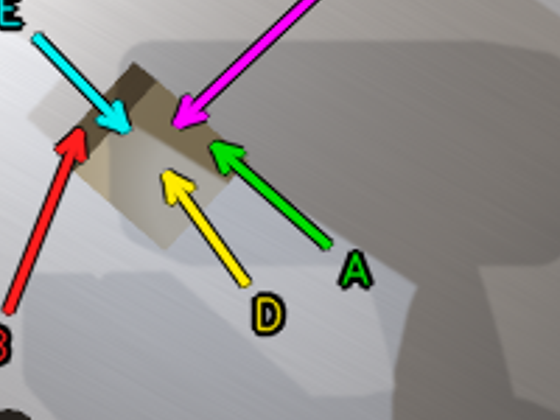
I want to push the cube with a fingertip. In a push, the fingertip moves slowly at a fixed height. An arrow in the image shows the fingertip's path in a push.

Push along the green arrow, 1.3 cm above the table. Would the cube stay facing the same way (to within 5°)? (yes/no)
no
